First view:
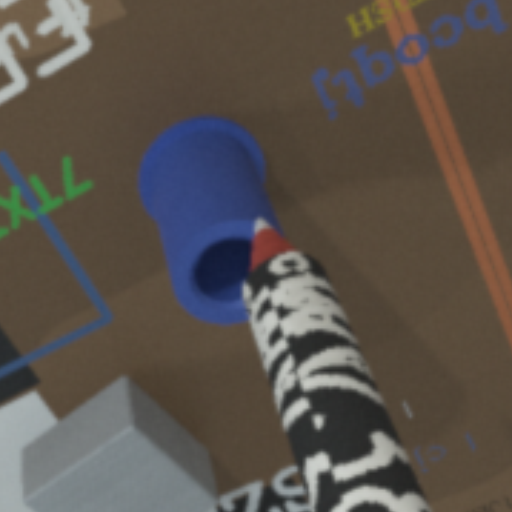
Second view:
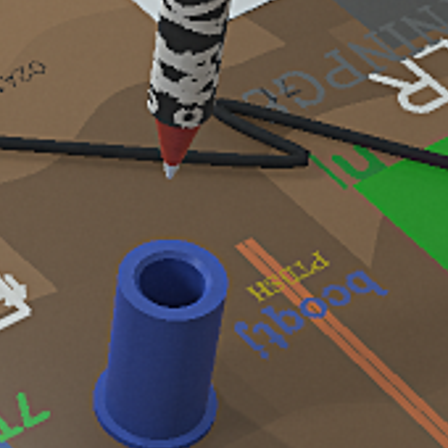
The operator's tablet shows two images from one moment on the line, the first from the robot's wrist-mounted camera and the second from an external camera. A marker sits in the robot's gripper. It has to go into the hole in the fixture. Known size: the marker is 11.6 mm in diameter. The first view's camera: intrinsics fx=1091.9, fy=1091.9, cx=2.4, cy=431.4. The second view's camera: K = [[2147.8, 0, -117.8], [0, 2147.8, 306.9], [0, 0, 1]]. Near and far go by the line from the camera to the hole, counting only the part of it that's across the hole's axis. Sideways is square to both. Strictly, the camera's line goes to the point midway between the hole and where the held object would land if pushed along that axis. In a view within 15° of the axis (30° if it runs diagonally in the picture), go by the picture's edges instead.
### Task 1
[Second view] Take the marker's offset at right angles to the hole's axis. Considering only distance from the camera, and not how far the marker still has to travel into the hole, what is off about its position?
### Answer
It is too far from the camera
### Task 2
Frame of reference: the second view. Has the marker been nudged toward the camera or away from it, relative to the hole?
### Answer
Away from it
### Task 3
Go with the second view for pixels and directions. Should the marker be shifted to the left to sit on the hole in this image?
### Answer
No
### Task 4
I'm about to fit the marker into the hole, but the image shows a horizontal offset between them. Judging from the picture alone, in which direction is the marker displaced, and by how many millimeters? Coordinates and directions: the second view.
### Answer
Left, 3.1 mm.
